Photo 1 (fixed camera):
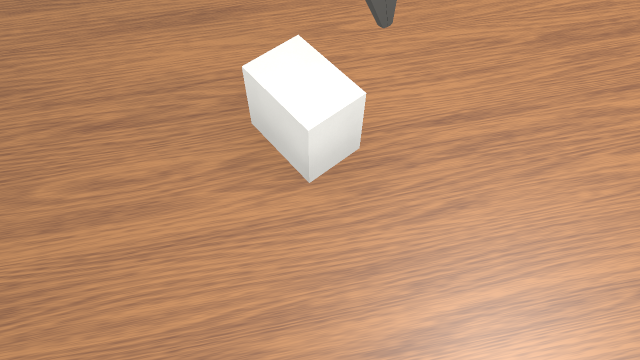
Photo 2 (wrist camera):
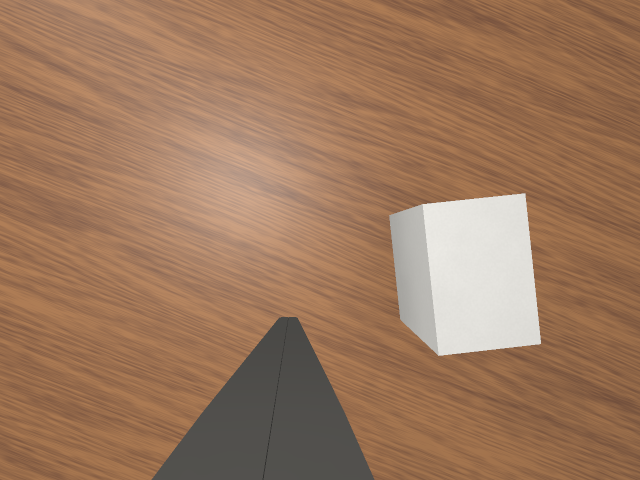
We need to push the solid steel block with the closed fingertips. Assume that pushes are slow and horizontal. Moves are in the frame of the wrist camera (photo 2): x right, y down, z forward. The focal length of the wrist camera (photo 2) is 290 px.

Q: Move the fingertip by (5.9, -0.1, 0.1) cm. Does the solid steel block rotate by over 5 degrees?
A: Yes

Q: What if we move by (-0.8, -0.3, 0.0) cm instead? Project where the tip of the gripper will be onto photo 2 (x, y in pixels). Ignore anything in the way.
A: (268, 312)

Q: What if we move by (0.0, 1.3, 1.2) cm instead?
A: (291, 342)

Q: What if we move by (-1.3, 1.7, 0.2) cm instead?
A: (257, 361)

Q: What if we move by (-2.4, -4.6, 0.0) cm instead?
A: (226, 200)
